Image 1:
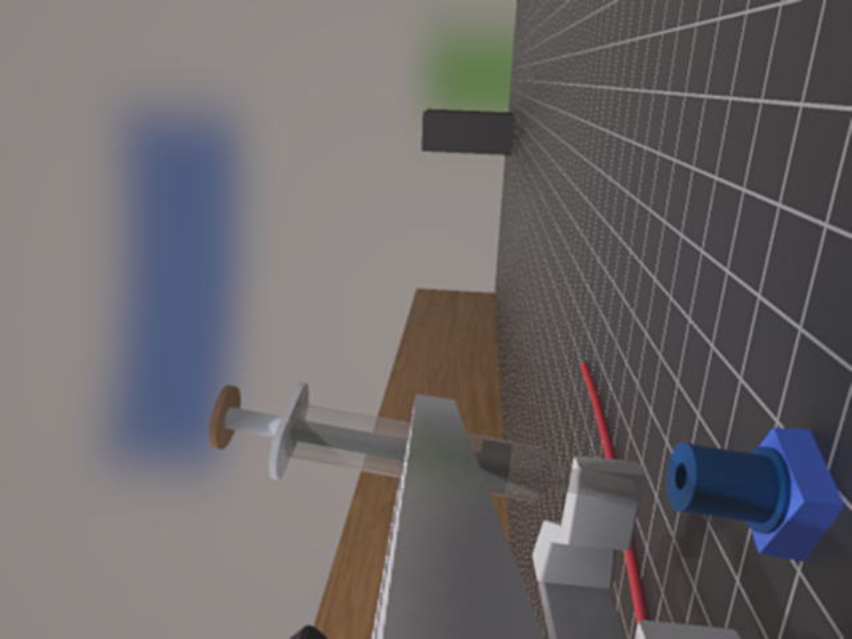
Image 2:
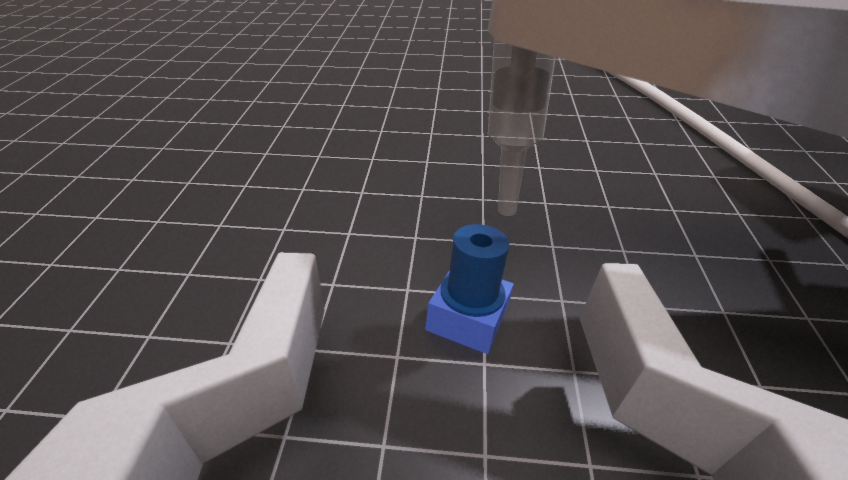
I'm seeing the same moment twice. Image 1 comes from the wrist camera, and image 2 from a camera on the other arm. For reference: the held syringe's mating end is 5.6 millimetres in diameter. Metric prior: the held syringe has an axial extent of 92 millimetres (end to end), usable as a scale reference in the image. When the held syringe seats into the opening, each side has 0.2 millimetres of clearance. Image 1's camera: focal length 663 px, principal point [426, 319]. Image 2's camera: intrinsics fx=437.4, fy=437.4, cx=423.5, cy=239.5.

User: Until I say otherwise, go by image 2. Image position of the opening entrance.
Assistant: [481, 240]
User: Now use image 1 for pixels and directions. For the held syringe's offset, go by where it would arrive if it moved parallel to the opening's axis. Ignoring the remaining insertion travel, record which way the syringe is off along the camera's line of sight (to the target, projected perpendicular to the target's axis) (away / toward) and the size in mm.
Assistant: Toward, 2.5 mm
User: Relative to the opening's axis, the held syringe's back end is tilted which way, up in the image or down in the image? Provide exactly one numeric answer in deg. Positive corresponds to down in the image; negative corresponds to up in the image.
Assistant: -1
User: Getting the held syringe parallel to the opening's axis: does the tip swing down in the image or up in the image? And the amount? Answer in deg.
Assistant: 1 degree up
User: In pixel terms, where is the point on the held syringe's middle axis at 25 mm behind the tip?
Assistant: [516, 470]
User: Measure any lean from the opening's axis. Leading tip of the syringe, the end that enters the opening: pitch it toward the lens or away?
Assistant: Away
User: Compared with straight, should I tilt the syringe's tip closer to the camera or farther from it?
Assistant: Farther from the camera.
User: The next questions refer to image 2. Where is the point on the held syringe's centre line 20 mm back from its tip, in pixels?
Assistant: [515, 134]
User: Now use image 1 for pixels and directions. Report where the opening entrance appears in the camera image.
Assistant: [680, 476]
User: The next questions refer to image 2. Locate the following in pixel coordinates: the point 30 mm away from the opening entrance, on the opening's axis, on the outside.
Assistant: [498, 135]
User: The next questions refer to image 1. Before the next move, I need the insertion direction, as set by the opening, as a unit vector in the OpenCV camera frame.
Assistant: [0.99, 0.16, 0.02]
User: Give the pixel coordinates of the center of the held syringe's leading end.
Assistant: [630, 491]
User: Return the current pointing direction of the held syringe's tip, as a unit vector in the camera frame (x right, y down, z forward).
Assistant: [0.98, 0.17, -0.06]
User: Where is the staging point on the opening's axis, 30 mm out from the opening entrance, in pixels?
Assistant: [548, 455]
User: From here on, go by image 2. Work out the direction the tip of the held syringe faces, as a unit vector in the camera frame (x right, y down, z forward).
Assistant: [0.03, 0.79, 0.61]
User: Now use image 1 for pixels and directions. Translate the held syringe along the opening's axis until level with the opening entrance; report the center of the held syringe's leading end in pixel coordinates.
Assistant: [683, 499]
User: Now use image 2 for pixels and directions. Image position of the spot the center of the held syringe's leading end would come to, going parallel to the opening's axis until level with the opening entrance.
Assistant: [499, 248]
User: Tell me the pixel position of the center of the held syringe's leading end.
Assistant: [507, 210]
